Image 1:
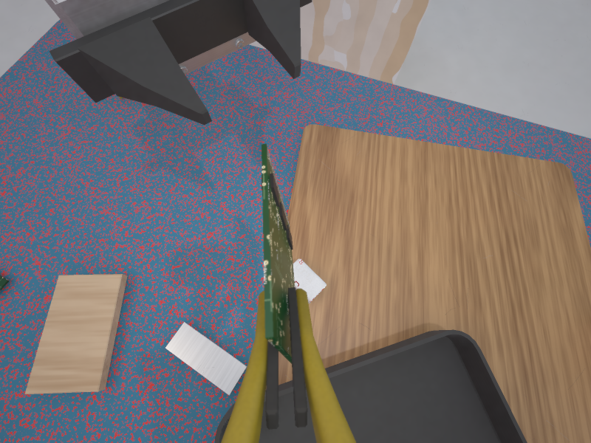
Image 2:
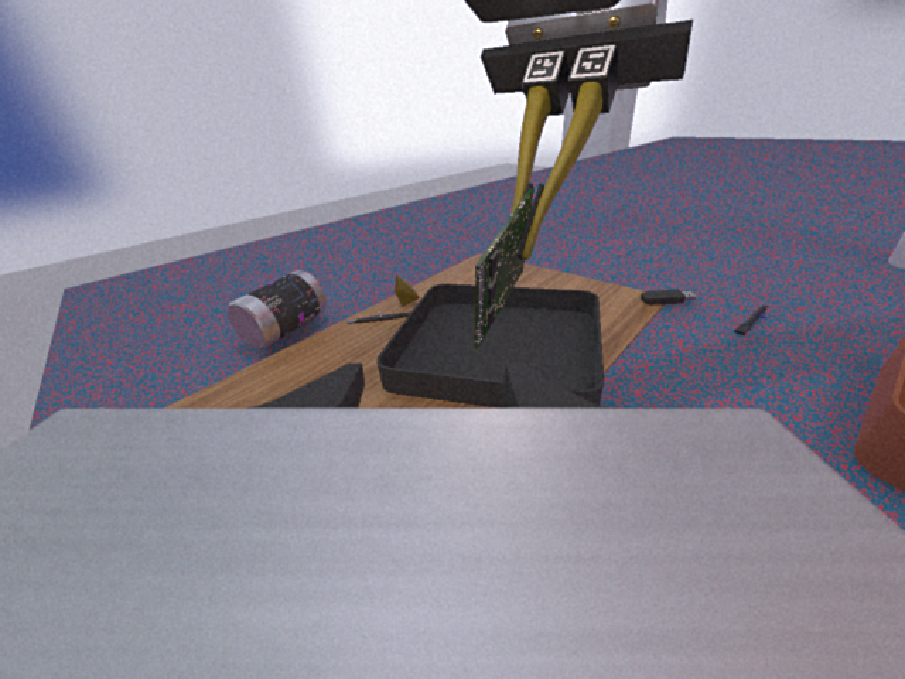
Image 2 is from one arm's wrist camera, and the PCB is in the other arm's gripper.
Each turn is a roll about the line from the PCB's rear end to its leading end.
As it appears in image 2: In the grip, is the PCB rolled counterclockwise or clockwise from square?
clockwise
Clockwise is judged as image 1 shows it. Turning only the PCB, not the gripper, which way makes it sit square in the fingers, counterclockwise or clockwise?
clockwise
